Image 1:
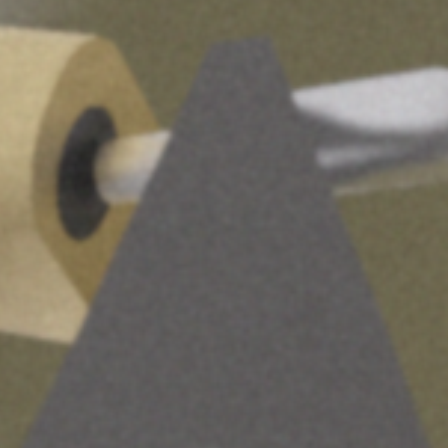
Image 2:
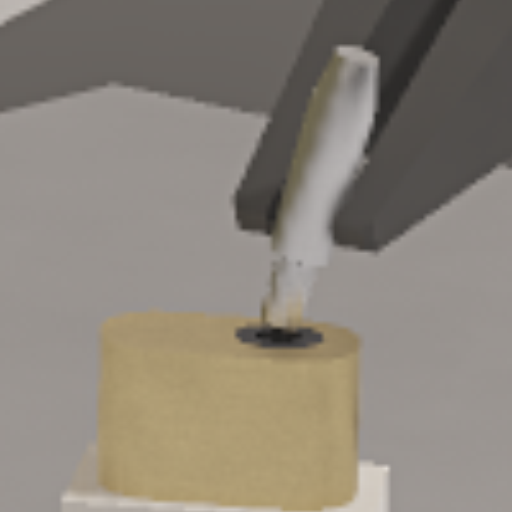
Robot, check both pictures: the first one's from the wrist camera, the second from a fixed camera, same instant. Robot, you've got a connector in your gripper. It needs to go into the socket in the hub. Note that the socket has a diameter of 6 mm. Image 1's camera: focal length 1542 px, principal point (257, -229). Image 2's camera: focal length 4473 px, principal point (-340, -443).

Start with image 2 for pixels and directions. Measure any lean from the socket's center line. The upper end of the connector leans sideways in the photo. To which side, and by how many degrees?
Right, 14.0°
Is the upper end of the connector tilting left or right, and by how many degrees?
Right, 14.0 degrees
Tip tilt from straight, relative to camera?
7.6° away from the camera.
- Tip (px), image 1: (105, 173)
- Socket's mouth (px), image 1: (88, 172)
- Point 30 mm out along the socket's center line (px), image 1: (411, 214)
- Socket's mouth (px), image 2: (279, 336)
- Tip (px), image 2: (278, 325)
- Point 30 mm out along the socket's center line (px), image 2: (283, 117)
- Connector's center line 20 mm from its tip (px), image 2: (317, 191)
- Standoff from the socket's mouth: 1.6 mm
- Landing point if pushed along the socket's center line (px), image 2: (277, 336)
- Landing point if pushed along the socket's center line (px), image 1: (89, 171)
